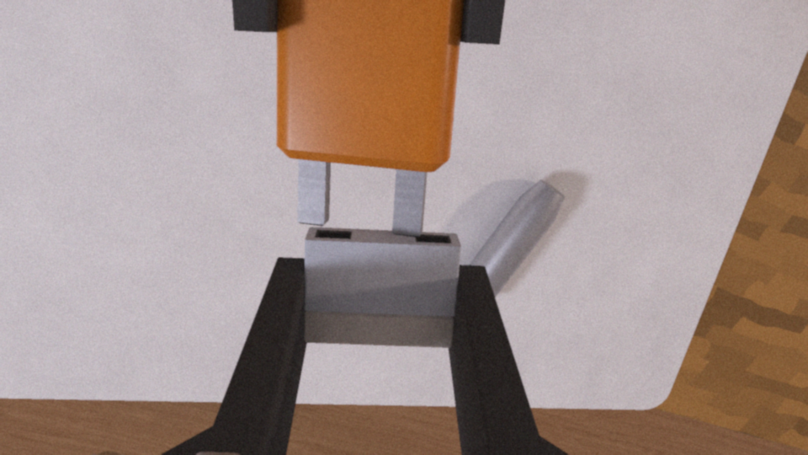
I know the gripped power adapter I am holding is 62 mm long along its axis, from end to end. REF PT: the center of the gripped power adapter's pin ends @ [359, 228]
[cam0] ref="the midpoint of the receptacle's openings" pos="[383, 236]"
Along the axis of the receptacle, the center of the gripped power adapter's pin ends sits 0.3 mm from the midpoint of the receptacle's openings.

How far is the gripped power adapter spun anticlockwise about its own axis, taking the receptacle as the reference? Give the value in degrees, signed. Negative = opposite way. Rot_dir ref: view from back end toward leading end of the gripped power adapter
-12

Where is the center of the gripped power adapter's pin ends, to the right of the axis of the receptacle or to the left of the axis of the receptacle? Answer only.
left

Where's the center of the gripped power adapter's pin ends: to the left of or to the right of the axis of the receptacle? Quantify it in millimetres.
left, 5.4 mm

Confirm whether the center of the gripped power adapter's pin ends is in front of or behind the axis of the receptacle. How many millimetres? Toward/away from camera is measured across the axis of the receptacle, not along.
behind, 4.2 mm

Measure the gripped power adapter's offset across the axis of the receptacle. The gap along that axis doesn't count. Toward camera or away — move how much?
4.2 mm toward the camera.

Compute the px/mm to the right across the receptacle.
4.5

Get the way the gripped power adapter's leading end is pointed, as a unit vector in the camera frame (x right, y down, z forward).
[-0.06, 0.95, 0.30]

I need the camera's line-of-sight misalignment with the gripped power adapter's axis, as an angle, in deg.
72 degrees

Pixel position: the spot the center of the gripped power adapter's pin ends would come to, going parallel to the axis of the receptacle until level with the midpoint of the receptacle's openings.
[359, 229]

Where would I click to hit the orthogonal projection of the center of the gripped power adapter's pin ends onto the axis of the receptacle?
[383, 235]

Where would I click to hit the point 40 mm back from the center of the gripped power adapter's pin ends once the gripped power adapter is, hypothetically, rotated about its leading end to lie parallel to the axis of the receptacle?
[366, 45]

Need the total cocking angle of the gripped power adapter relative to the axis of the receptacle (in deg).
0 degrees
